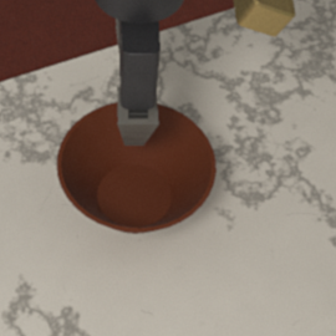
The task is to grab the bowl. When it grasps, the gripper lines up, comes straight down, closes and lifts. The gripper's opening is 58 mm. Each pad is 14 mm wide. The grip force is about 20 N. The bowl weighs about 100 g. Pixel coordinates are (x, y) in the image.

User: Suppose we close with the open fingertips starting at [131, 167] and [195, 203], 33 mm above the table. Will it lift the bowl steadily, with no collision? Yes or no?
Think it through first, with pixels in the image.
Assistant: Way in: a finger hits the bowl at [206, 187].
Answer: No
